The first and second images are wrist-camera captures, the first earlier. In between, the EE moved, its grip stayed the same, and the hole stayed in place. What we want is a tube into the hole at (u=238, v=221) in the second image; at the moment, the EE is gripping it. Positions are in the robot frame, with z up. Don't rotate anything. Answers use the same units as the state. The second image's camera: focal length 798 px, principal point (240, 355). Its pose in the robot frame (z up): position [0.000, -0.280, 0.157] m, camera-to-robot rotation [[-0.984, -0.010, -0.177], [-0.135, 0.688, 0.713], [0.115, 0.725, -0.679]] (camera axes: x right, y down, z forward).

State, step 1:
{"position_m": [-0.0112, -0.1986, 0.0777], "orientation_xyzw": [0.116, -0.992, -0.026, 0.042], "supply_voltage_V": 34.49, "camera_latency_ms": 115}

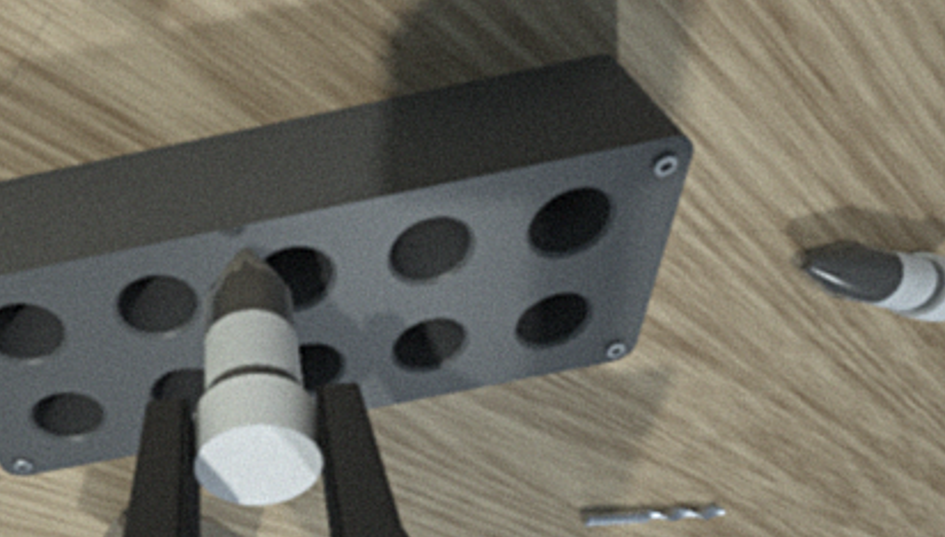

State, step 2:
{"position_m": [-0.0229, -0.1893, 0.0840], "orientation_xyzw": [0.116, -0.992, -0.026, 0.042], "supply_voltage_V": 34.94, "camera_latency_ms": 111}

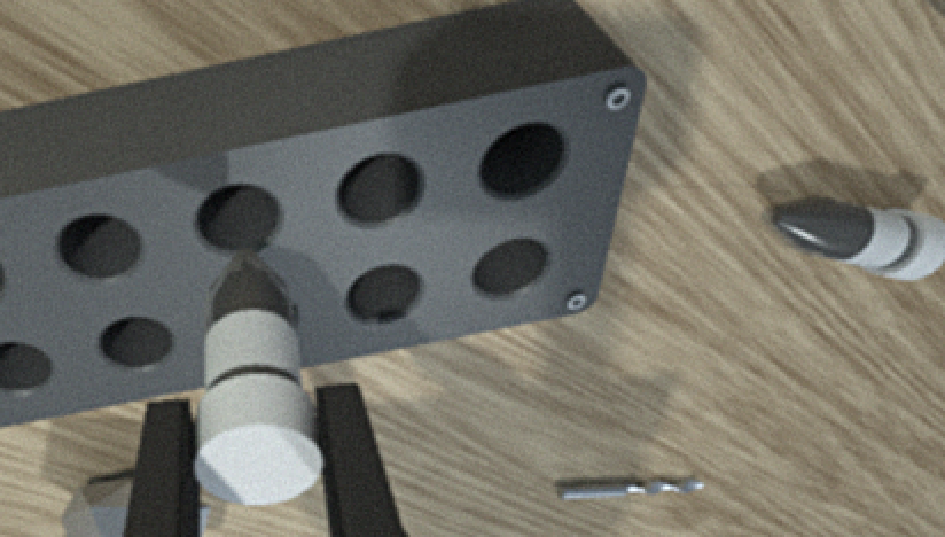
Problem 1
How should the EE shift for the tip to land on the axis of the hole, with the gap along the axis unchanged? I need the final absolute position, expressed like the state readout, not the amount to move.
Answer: [-0.0228, -0.1892, 0.0840]
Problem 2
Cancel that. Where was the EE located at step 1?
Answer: [-0.0112, -0.1986, 0.0777]
